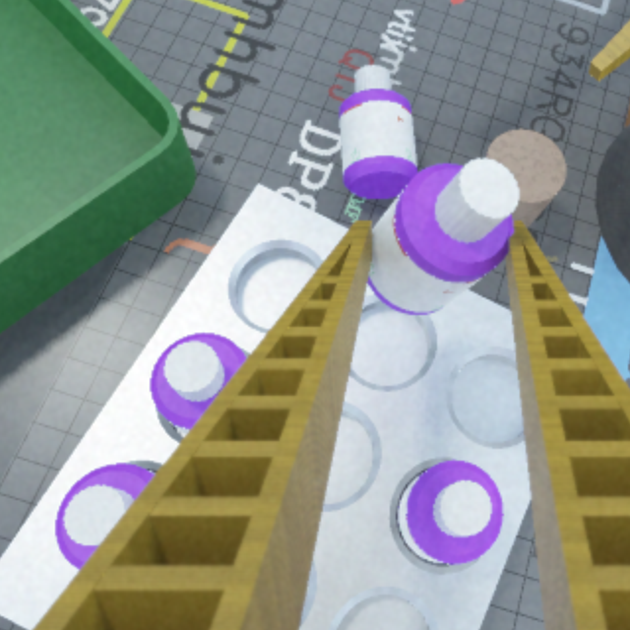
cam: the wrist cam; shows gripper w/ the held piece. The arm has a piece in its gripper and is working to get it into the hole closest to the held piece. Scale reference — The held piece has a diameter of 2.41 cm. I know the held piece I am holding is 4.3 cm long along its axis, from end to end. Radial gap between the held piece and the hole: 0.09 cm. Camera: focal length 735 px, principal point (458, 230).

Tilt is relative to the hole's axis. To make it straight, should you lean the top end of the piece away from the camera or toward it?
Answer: toward
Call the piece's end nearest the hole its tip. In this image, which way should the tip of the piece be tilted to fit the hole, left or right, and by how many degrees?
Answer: Right, 13.2 degrees
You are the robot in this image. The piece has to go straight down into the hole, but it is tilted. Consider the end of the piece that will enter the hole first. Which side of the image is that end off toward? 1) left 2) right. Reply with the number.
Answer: 1
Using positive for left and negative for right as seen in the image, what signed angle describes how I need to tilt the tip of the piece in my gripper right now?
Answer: -13.2°
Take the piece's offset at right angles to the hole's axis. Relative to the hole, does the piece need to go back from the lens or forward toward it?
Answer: Forward toward the lens, 3.0 mm.
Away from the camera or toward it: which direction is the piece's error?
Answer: Away from the camera.
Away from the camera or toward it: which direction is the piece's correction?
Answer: Toward the camera.
